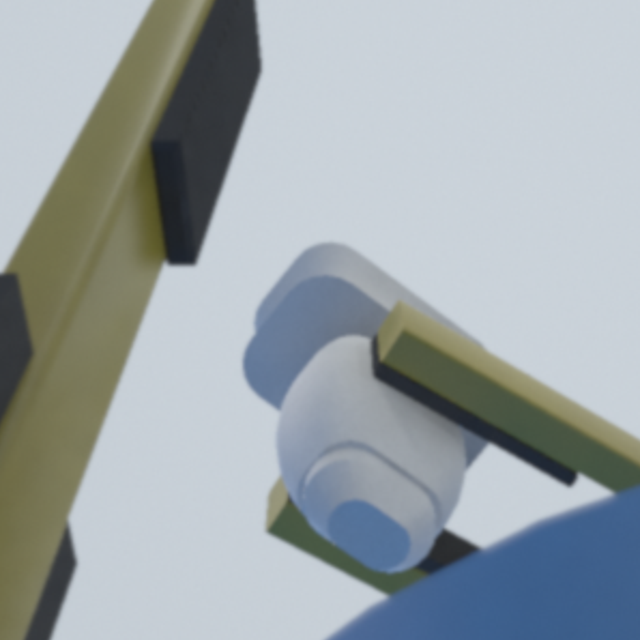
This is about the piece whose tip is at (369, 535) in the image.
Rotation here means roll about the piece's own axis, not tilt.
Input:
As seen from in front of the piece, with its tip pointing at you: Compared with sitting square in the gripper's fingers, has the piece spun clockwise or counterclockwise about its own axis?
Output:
clockwise
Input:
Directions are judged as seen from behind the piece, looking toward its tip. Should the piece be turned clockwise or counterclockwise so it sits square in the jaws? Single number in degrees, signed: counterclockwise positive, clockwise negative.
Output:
-5.3
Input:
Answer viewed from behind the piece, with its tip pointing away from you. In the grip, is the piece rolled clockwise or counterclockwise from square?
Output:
counterclockwise
